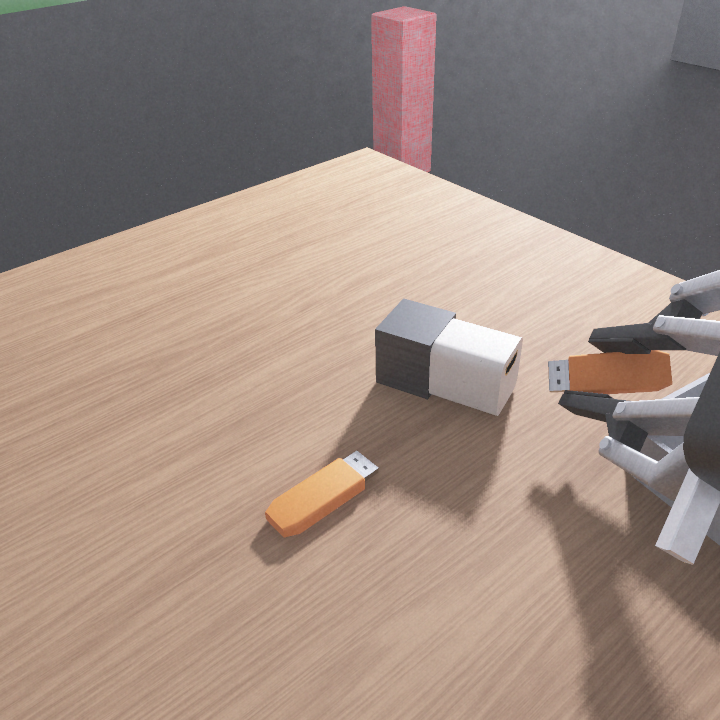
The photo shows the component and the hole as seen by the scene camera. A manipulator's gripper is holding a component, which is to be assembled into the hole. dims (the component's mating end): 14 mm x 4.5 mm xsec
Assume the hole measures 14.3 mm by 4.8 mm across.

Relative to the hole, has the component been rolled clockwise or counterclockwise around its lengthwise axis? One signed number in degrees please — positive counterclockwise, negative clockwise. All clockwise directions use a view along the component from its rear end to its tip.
36
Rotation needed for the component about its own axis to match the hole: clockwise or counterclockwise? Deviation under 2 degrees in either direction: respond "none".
clockwise
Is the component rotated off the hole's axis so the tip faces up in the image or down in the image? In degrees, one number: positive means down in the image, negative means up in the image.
21
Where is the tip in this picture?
(549, 377)
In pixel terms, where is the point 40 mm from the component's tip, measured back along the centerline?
(645, 370)
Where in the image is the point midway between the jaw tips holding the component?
(584, 371)
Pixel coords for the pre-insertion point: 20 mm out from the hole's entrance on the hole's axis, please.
(554, 376)
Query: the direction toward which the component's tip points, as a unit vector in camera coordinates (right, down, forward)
[-0.92, 0.08, 0.37]
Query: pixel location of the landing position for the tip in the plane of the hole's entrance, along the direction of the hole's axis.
(510, 365)
